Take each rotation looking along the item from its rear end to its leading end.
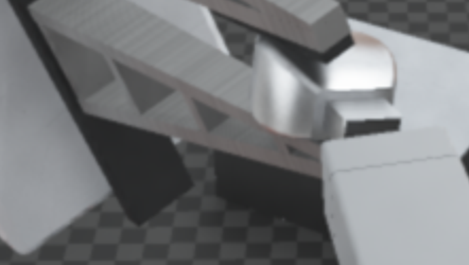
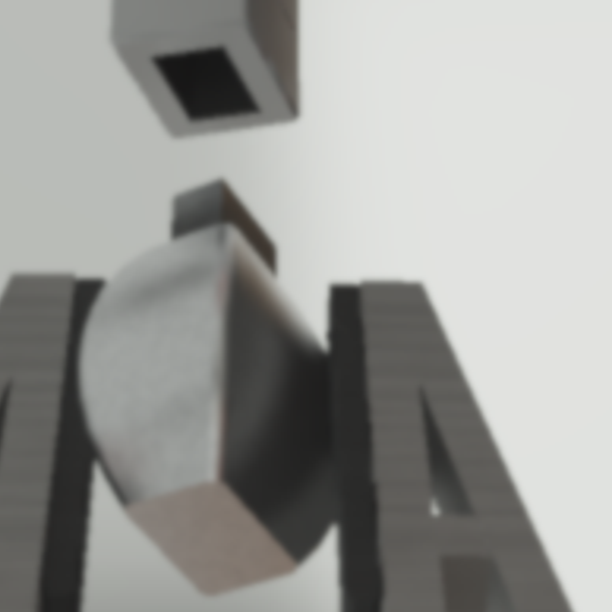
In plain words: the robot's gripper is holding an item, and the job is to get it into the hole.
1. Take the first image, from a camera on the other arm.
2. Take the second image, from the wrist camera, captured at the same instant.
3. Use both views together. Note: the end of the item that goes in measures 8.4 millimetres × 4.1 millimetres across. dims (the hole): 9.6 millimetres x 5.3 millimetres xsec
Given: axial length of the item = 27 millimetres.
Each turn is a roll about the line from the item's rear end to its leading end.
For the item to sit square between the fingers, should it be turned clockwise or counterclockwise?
clockwise
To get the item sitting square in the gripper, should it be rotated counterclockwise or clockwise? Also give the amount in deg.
clockwise, 30 degrees
